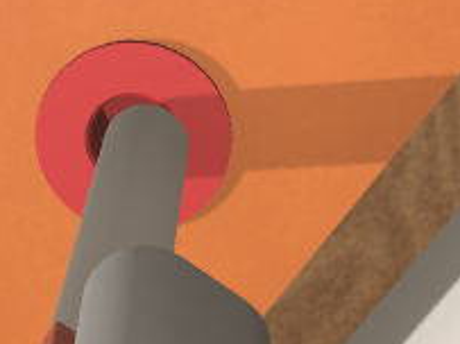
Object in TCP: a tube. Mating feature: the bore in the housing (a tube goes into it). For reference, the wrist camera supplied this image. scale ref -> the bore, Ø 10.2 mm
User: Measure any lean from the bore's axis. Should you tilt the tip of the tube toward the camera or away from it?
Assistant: away
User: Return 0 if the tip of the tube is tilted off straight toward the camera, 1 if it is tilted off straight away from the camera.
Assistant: 0
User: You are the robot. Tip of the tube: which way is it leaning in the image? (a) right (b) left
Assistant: a
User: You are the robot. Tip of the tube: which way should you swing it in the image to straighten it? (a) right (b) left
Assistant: b
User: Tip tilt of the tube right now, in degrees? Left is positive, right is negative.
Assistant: -2°
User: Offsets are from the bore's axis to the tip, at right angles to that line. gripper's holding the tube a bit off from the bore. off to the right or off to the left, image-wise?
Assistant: to the right
